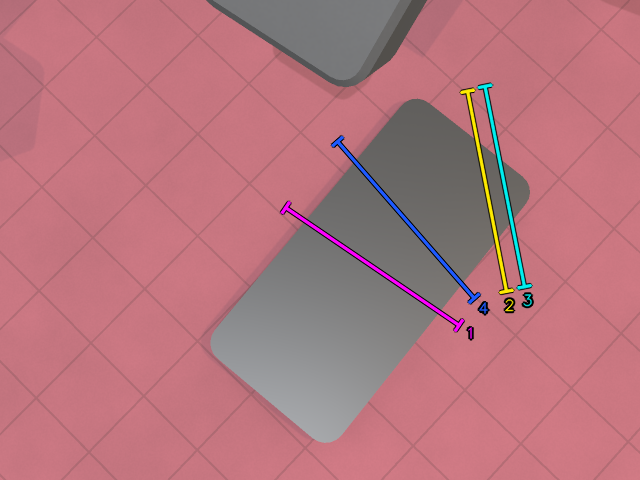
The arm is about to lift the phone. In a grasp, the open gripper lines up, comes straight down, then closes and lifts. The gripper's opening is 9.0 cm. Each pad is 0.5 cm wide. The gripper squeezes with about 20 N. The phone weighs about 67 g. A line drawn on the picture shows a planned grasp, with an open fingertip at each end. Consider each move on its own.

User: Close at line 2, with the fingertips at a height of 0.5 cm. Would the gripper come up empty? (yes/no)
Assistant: yes

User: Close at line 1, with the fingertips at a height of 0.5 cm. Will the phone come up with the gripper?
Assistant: Yes.

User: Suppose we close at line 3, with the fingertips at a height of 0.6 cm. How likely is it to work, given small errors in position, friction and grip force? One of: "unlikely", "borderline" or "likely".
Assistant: unlikely
